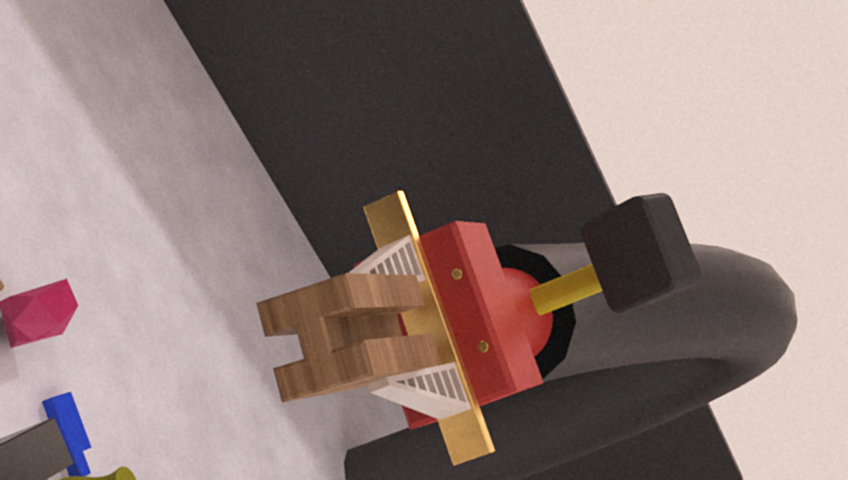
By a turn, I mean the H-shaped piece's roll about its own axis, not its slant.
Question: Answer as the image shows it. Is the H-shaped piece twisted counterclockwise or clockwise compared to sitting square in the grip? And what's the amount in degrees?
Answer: Clockwise, 4 degrees
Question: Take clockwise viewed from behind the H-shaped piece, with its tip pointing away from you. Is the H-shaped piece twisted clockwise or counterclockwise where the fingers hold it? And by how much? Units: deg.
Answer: Counterclockwise, 4 degrees
